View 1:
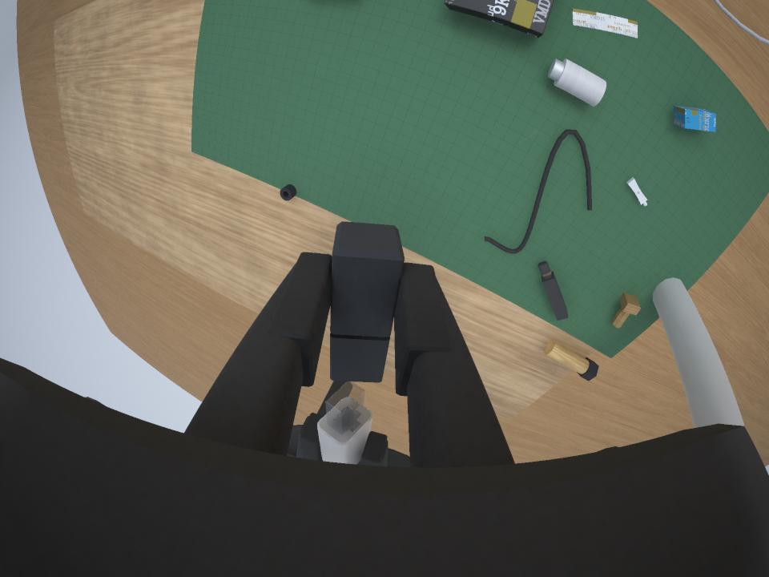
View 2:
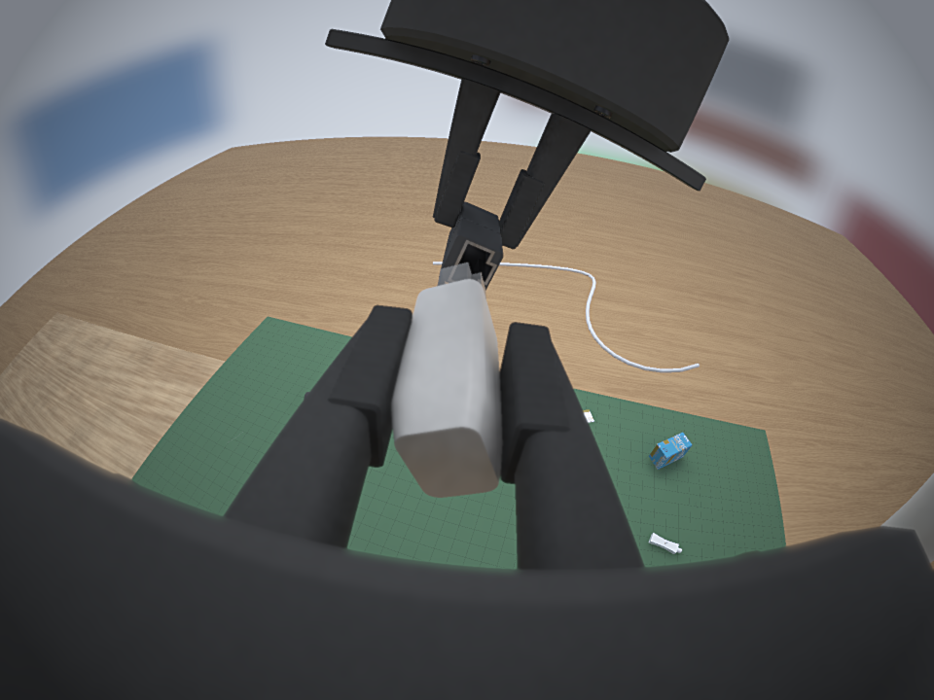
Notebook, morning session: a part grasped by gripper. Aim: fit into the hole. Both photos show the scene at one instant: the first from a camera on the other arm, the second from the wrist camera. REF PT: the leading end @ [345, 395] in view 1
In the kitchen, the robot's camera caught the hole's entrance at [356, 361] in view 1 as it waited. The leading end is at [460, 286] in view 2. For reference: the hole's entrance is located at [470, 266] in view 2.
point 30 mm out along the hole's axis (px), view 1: [351, 416]
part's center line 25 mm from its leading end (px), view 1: [345, 432]
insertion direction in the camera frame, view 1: [0.12, -0.81, -0.58]
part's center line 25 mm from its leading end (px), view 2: [456, 349]
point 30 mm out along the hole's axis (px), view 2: [466, 324]
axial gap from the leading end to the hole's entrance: 16.0 mm
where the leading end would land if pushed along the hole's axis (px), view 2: [463, 260]
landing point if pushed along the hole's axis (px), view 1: [347, 362]

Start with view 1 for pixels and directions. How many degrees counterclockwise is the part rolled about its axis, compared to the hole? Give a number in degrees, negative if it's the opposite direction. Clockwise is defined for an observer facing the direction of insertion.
39

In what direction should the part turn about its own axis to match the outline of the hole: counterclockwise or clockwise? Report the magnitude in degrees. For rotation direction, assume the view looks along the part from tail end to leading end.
clockwise, 39°

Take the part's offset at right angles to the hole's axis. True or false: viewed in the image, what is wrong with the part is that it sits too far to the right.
False
